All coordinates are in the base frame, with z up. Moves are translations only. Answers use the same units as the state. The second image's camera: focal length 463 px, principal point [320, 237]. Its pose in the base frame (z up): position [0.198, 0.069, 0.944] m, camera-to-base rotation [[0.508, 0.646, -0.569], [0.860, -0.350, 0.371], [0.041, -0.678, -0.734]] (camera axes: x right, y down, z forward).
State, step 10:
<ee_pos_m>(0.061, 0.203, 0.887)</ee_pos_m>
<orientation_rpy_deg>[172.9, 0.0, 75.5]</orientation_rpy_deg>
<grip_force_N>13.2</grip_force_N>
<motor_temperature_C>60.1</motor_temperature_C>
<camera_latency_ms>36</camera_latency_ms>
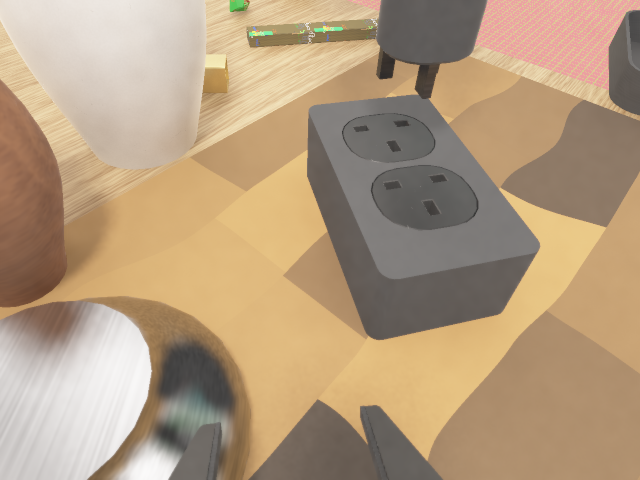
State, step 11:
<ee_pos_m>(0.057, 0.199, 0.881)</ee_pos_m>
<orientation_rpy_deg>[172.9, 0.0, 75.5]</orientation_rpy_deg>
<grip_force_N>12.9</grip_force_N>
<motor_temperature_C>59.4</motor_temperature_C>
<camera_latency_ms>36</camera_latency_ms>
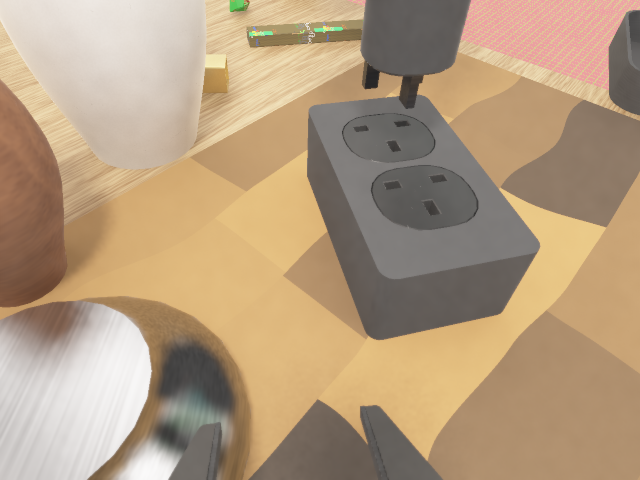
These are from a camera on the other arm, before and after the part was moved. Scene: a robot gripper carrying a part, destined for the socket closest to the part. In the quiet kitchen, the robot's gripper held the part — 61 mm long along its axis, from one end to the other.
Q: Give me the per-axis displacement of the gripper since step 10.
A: (-0.004, -0.004, -0.006)
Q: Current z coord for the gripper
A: 0.881
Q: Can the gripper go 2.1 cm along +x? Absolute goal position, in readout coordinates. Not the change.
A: (0.078, 0.199, 0.881)
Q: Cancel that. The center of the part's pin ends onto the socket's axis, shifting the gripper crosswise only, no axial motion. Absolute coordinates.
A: (0.053, 0.201, 0.881)
